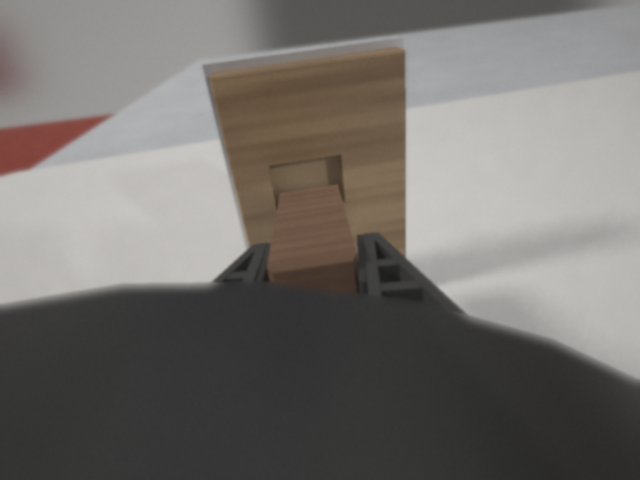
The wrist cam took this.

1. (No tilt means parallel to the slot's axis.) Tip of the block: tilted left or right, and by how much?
Right by 4°
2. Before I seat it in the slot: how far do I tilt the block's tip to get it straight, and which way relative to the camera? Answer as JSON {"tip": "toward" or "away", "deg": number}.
{"tip": "toward", "deg": 8}
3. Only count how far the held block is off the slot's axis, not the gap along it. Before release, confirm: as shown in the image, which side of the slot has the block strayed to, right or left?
Left
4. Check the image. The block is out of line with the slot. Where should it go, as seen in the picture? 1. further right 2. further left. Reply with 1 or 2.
1
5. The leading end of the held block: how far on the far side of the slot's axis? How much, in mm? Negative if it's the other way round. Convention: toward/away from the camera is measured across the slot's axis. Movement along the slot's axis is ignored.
0.7
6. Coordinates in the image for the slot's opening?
(308, 185)
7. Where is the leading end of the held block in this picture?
(311, 205)
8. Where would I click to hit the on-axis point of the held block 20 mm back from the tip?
(313, 235)
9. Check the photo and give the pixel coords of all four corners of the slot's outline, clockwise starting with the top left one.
(268, 165), (341, 154), (345, 203), (277, 214)
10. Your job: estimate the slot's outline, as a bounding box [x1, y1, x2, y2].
[268, 154, 345, 214]
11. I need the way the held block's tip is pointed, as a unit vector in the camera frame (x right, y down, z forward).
[-0.04, -0.40, 0.92]
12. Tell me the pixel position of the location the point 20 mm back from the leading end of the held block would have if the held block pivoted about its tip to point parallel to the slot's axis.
(322, 244)
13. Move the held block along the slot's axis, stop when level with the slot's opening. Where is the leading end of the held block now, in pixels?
(306, 188)
